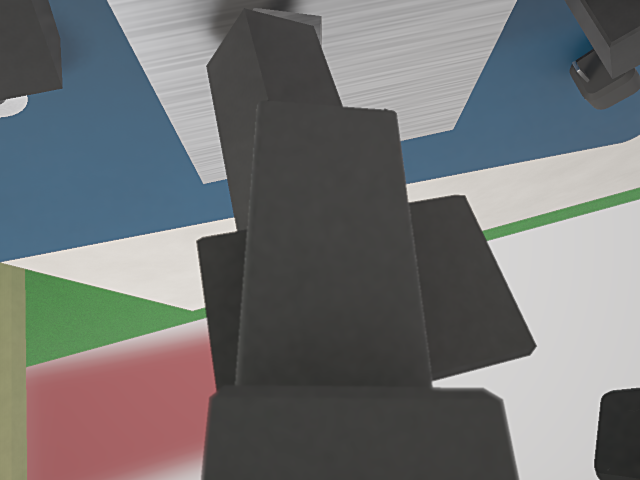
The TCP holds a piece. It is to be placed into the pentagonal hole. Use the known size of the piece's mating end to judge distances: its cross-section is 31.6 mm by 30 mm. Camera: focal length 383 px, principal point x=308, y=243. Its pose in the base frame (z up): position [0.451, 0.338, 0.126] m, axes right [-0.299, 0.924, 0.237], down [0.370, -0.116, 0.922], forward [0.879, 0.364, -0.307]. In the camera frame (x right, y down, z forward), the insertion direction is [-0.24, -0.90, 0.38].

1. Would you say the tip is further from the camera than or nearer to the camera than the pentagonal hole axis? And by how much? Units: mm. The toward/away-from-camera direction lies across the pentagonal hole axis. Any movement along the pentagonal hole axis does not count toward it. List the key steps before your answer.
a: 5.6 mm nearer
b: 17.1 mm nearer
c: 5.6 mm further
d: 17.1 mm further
Tip at x=264, y=59, pentagonal hole at x=278, y=54
Gap along the axis ≈ 6.6 mm
Pushed straight in, it lands at x=260, y=43
Its miss has a component of 15.9 px nearer to the camera
Scale that way ≈ 2.84 px/mm
Offset = 15.9 / 2.84 = 5.6 mm
Answer: a
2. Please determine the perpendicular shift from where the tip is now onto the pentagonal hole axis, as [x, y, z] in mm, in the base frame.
[3.2, 6.4, 0.4]
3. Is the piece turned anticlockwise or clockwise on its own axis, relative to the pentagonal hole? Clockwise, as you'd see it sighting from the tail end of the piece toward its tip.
clockwise
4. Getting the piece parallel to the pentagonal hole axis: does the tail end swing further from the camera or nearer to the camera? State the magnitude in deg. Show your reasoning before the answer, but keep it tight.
Tip at x=264, y=59
10 mm back along its center line: x=271, y=84
If it were straight, that would be at x=271, y=85
The difference has a component of 0.6 px nearer to the camera
At about 2.77 px/mm, that's 0.6 / 2.77 = 0.2 mm
Its tail end leans asin(0.2 / 10) = 1° that way, so its tip points further from the camera
Answer: 1° further
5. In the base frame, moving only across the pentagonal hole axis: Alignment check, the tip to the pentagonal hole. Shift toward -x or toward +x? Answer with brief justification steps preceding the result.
Move to the right ≈ 4.5 mm, along [-0.42, 0.91, -0.01]
Move further from the camera ≈ 5.6 mm, along [0.90, 0.42, 0.07]
x: 4.5 × -0.42 + 5.6 × 0.9 = 3.2 mm
Answer: +x
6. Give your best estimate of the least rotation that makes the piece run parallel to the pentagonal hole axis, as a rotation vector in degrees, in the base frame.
[0, 1, 0]
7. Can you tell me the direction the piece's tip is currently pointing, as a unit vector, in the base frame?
[0.09, 0.03, -1.00]
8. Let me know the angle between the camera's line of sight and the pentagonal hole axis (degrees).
42
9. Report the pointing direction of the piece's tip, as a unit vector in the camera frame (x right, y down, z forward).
[-0.24, -0.89, 0.40]
